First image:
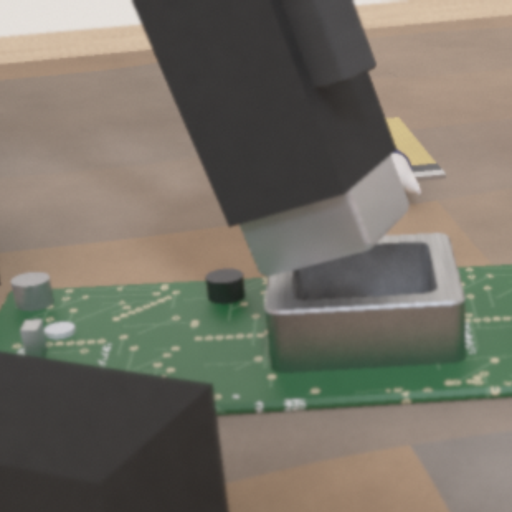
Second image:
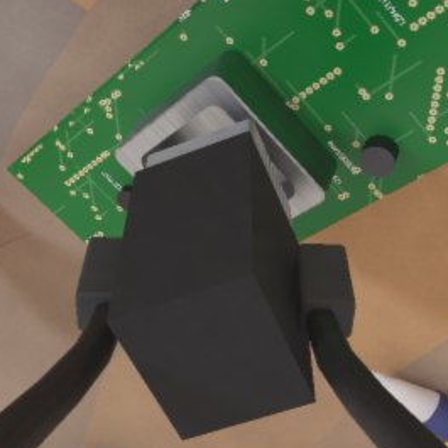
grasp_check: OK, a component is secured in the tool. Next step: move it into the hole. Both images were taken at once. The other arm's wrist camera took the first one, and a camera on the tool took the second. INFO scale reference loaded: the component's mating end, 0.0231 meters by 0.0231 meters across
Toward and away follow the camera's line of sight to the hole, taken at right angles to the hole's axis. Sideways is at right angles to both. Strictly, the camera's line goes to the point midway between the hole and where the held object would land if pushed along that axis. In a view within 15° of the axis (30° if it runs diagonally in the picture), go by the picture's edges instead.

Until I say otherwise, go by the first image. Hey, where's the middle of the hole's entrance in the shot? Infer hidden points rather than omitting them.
[363, 269]

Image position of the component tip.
[338, 243]

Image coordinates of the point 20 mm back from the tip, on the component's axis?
[296, 139]

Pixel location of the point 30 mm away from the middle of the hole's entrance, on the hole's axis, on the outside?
[353, 109]

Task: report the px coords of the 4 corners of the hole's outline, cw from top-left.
[293, 247], [427, 240], [439, 292], [290, 301]

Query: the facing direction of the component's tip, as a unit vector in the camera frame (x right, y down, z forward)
[0.33, 0.87, 0.37]

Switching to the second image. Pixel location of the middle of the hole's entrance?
[216, 176]

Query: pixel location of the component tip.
[220, 181]

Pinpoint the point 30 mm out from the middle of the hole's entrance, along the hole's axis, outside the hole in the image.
[165, 265]

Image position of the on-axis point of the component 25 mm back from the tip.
[218, 249]

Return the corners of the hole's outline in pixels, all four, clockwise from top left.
[136, 160], [215, 101], [300, 193], [217, 241]

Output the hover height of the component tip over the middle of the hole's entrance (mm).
5.5

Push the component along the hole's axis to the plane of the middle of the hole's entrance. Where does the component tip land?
[228, 166]

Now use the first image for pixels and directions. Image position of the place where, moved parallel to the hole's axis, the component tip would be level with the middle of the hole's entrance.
[339, 271]

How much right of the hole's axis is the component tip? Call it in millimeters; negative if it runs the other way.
-4.3

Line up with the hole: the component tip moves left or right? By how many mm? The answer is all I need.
4.3 mm right

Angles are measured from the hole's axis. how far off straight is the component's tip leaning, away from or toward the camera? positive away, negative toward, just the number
-8°

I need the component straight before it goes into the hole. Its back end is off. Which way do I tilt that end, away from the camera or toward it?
Toward the camera.

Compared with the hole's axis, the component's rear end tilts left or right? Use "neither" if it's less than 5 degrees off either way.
Left

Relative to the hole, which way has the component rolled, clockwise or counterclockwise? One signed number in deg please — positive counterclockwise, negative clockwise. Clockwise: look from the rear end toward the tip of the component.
-22

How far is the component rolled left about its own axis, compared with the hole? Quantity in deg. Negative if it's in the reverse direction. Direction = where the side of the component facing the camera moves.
22

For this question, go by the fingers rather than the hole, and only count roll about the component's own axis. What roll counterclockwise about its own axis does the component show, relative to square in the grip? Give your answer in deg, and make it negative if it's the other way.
24

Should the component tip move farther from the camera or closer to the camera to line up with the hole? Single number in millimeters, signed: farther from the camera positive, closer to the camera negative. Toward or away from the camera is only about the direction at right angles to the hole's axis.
0.3

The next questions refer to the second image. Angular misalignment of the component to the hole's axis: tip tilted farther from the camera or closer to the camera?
Farther

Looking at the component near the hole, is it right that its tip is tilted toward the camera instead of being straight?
No
